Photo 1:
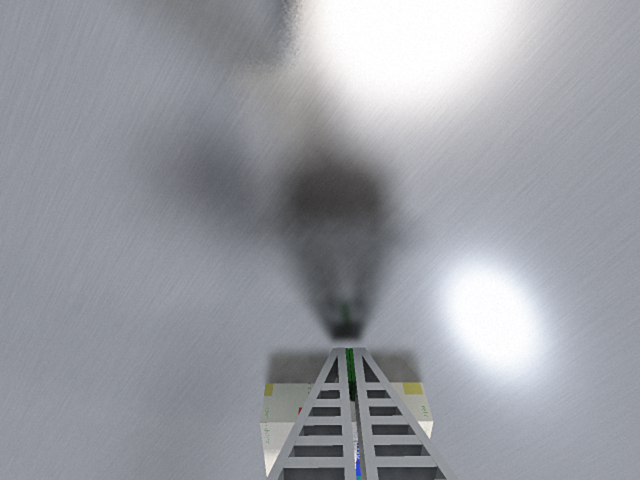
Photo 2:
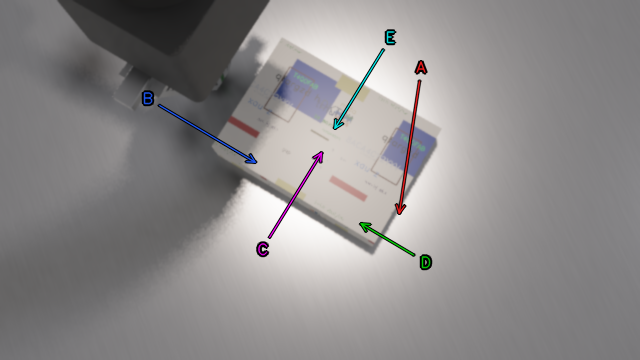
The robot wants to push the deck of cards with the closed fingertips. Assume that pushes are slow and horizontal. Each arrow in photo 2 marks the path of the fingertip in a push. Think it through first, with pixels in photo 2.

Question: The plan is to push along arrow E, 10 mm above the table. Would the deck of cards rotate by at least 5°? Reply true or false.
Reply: Center of mass: (327, 141)
Path: (383, 49) to (334, 128)
The line of the push goes through the center of mass.
That leaves almost no lever to turn it.
Answer: false
